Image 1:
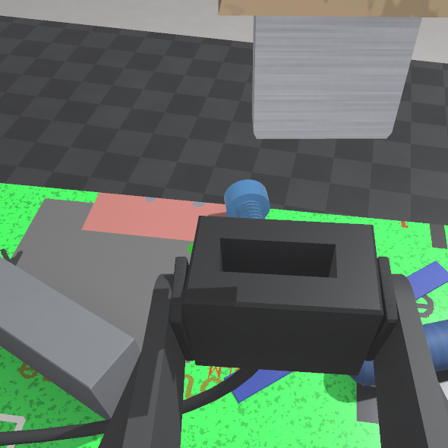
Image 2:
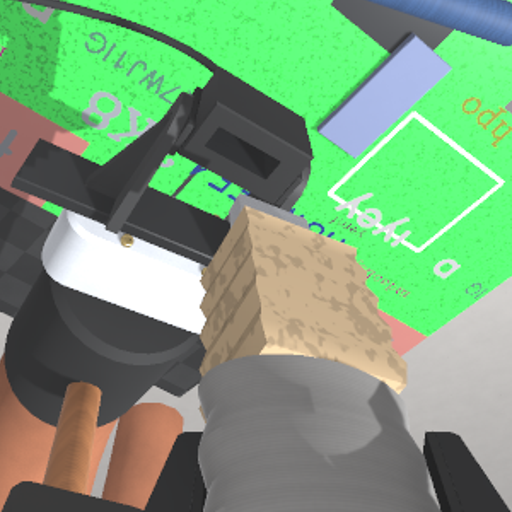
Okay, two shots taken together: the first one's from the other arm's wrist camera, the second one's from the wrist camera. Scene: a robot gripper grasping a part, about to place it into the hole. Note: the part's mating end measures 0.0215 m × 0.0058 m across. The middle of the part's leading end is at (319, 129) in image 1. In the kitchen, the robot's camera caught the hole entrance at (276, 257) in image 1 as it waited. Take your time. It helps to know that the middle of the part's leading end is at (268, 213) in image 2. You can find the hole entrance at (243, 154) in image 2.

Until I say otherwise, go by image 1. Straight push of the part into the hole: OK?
Not yet. Tilt the part's back end 5.9° closer to the camera, pivoting on its tip. Turn it 6.6° clockwise, as seen from its back end. Shift the part 5 mm left and 4 mm closer to the camera. Then guide it straight in.
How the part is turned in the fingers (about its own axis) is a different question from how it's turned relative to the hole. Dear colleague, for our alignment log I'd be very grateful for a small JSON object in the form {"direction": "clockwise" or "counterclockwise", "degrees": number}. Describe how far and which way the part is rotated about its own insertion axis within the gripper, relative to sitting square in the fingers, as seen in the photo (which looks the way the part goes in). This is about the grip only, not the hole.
{"direction": "clockwise", "degrees": 28.5}
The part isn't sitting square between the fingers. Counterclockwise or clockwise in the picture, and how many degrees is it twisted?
Clockwise, 28.5°
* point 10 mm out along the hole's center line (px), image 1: (278, 224)
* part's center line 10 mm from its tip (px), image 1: (328, 66)
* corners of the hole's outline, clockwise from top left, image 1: (219, 238), (335, 244), (337, 278), (214, 271)
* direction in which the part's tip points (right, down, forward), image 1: [-0.03, 0.68, 0.73]
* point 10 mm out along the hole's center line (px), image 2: (243, 172)
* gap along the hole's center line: 29 mm
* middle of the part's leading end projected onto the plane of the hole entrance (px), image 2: (263, 154)
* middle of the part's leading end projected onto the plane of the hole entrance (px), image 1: (303, 246)
